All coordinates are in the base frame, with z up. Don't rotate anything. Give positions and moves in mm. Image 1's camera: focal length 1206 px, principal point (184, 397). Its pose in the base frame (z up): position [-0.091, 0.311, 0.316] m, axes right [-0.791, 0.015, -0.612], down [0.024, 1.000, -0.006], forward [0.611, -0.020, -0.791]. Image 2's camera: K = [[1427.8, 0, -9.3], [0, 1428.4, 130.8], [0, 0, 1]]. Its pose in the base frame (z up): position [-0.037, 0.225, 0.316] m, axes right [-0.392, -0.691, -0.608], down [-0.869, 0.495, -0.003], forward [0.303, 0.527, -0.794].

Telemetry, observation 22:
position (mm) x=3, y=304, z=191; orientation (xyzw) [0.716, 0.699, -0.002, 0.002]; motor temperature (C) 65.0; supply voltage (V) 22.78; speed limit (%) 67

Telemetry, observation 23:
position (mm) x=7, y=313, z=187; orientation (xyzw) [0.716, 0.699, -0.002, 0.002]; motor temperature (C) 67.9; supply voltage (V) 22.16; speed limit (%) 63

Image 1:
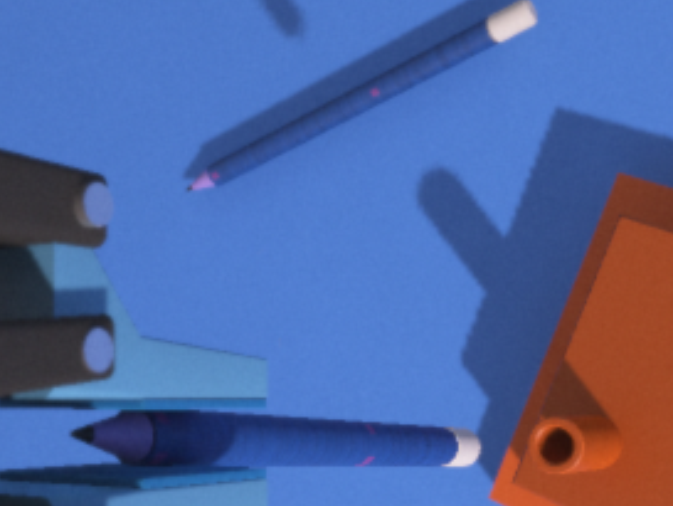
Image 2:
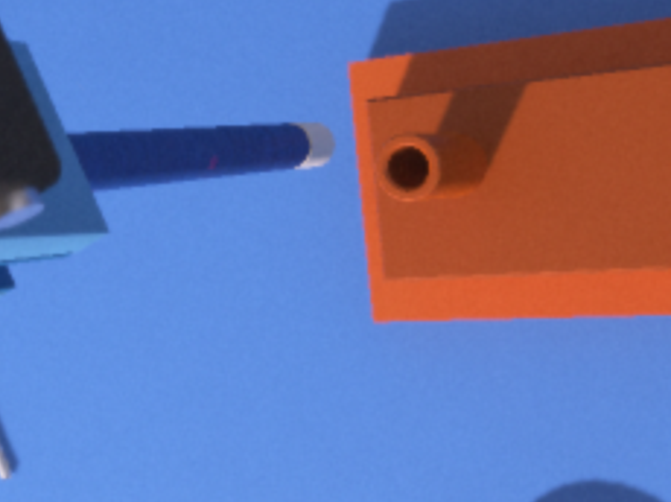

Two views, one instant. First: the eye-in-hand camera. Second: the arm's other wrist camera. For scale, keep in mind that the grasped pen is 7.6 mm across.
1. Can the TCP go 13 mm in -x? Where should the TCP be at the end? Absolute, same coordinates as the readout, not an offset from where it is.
x=-6, y=313, z=187
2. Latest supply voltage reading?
22.16 V
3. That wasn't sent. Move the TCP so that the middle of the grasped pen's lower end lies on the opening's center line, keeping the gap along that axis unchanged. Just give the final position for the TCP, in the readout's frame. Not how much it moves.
x=2, y=314, z=187
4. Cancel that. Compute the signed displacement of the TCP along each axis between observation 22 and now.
x=4, y=9, z=-4
